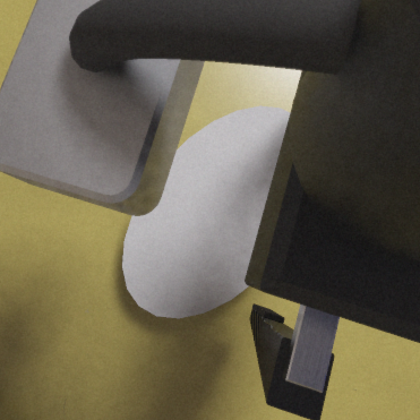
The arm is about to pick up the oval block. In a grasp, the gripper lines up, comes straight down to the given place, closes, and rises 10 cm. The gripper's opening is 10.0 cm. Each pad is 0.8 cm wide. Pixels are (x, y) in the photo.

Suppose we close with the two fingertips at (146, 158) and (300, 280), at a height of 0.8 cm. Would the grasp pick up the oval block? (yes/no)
yes
